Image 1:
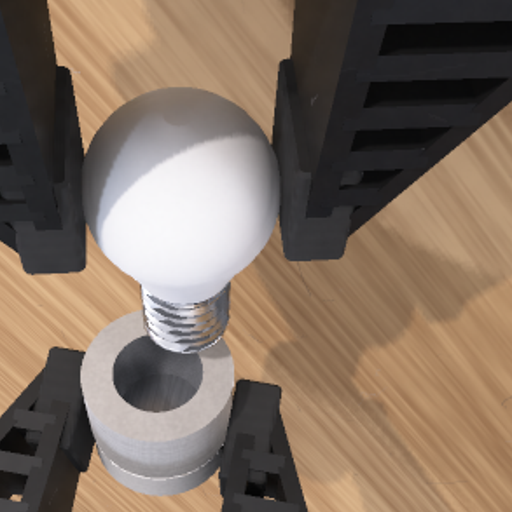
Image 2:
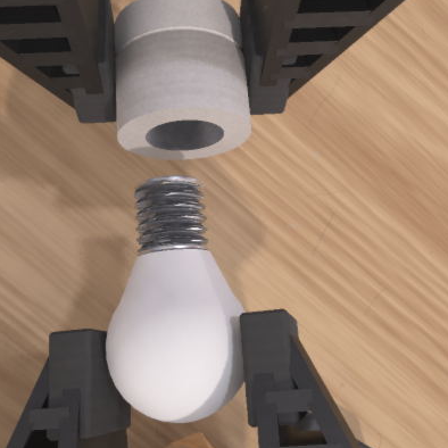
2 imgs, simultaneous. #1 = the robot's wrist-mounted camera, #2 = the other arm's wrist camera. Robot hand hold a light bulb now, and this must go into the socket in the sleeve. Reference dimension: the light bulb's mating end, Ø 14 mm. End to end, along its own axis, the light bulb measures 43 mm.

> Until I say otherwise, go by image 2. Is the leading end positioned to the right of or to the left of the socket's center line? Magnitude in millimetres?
3.7 mm left
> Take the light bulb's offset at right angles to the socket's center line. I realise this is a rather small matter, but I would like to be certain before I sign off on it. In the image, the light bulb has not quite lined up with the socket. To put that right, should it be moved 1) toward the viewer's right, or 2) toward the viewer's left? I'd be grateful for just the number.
1
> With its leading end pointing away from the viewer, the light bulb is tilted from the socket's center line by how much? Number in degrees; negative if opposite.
-2
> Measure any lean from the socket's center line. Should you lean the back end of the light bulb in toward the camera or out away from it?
toward
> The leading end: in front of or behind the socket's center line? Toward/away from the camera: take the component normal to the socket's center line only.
behind
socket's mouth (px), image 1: (157, 372)
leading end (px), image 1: (186, 320)
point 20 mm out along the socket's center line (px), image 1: (151, 305)
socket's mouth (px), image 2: (184, 136)
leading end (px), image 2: (168, 185)
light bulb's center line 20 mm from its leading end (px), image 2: (176, 287)
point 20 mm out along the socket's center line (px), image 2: (191, 239)
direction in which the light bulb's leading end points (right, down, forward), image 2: [-0.09, -0.96, 0.26]
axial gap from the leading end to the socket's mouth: 7.5 mm
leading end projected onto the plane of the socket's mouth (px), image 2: (166, 149)
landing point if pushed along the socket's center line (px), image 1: (187, 344)
